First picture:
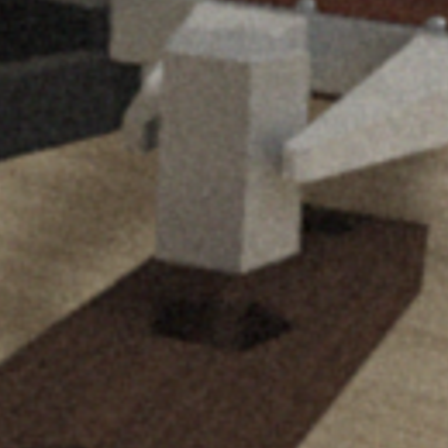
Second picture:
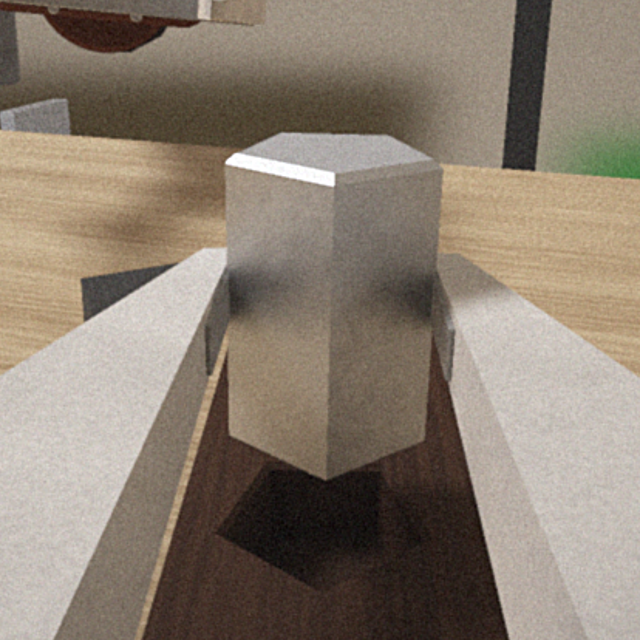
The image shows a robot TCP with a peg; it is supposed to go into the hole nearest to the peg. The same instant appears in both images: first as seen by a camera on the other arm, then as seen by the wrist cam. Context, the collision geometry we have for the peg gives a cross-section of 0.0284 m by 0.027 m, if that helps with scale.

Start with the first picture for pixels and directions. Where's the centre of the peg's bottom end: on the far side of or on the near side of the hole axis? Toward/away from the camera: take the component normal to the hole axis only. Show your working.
The first picture: tip at (221, 252), hole at (219, 319)
The second picture: tip at (327, 427), hole at (324, 513)
Let g be the gap along the axis, d the offset away from the first picture's camera, and s the offset to the right in the first picture
s ≈ -0.4 mm
In the first picture it looks 13.4 mm out along the axis: 0.93 g + 0.38 d = 13.4
In the second picture it looks 12.3 mm out along the axis: 0.8 g - 0.56 d - 0.21 s = 12.3
Solving: g = 14.7 mm, d = -0.8 mm
Final answer: Near side
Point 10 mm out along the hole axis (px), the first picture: (222, 273)
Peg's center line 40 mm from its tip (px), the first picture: (231, 54)
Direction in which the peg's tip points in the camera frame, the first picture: [-0.10, 0.95, 0.31]
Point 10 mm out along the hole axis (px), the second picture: (325, 457)
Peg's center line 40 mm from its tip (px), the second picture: (334, 169)
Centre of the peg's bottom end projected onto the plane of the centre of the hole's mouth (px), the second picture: (325, 510)
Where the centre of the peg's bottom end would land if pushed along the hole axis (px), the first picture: (217, 320)
